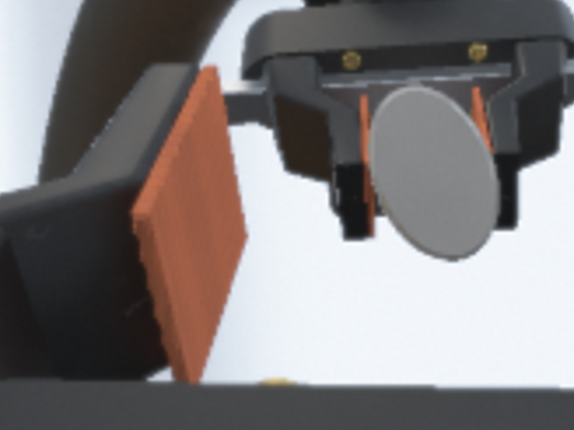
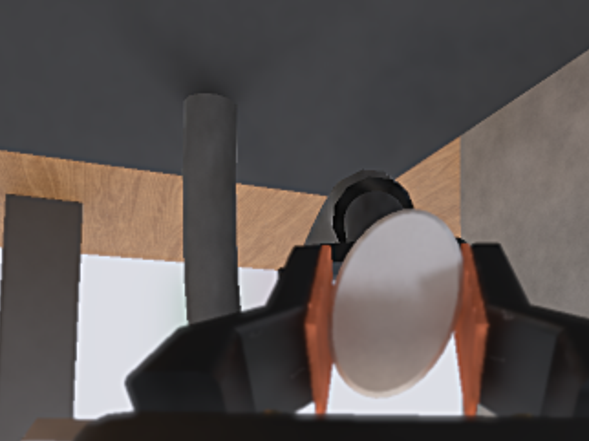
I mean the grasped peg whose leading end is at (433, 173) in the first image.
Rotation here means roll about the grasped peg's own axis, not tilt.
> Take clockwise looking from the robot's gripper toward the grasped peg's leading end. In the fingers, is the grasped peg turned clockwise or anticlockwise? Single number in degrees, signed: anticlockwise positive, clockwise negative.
-17.9
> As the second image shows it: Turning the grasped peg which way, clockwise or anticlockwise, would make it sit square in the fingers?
Anticlockwise
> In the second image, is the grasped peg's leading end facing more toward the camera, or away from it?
Away
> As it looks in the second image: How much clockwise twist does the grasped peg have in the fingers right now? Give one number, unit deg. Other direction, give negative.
17.9
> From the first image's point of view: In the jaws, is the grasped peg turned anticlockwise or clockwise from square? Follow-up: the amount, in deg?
Anticlockwise, 17.9°
